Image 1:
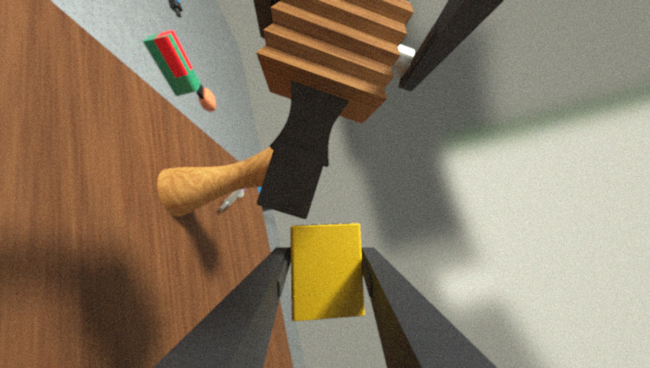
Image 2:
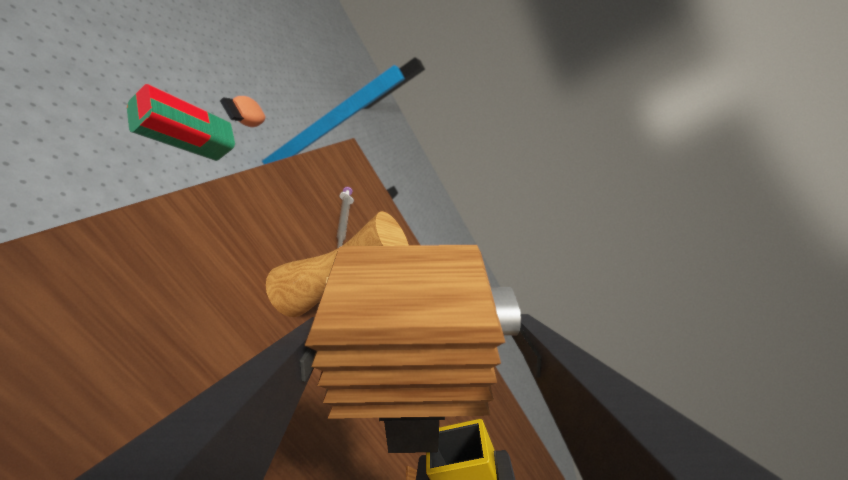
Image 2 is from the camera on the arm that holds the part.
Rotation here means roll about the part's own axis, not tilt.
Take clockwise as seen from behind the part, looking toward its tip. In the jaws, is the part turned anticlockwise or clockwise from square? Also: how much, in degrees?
0°
